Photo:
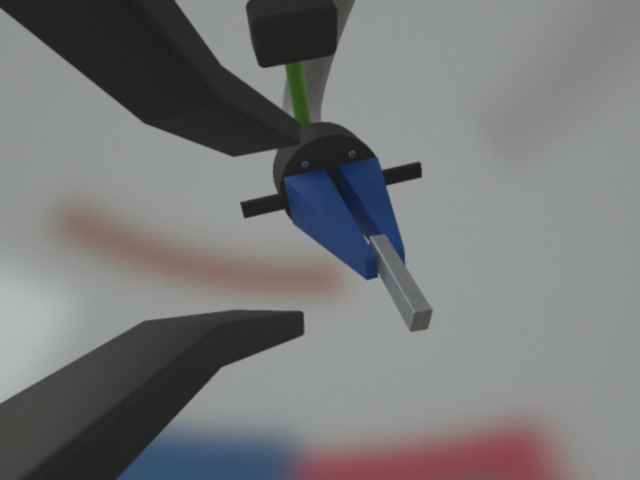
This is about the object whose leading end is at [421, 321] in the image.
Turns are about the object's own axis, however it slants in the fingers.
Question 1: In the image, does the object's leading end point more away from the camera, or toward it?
toward

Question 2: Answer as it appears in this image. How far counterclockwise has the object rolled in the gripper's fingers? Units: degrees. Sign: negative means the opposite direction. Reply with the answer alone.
-8

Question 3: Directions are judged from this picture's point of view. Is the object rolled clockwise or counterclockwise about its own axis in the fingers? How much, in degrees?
clockwise, 8°

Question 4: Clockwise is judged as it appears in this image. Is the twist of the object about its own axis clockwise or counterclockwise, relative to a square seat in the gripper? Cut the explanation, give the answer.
clockwise
